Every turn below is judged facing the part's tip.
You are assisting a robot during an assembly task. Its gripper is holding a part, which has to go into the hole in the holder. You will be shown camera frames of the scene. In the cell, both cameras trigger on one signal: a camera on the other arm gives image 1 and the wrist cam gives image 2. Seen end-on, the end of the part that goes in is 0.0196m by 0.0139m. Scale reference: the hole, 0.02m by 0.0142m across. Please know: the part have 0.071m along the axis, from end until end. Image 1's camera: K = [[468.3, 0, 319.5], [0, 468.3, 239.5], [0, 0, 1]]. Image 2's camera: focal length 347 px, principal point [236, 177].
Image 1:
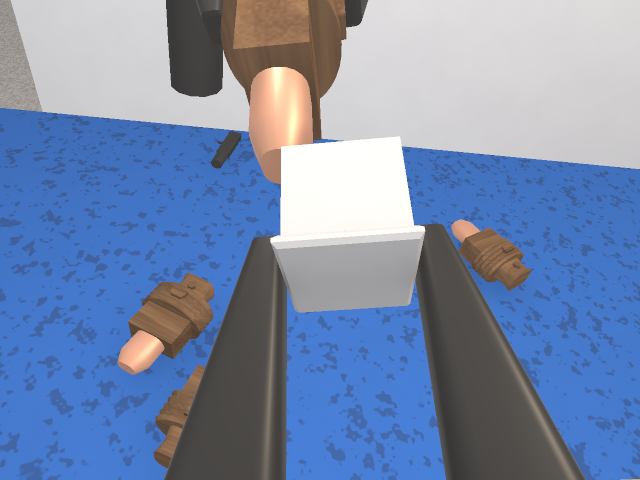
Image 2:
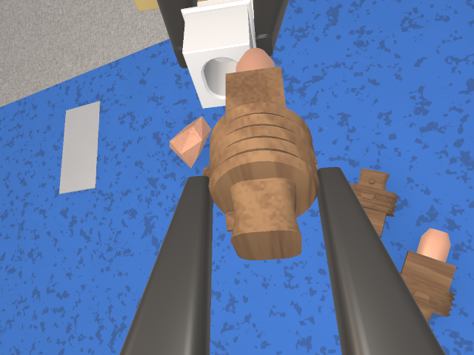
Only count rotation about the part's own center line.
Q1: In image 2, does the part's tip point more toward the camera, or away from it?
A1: Away
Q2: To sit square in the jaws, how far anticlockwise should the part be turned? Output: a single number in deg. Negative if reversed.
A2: +3.4
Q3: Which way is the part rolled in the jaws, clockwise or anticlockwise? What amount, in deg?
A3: Clockwise, 3.4 deg
